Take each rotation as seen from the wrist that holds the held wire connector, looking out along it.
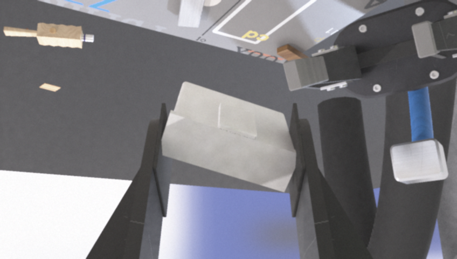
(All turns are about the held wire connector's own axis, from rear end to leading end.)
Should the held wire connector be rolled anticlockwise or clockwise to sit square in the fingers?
anticlockwise
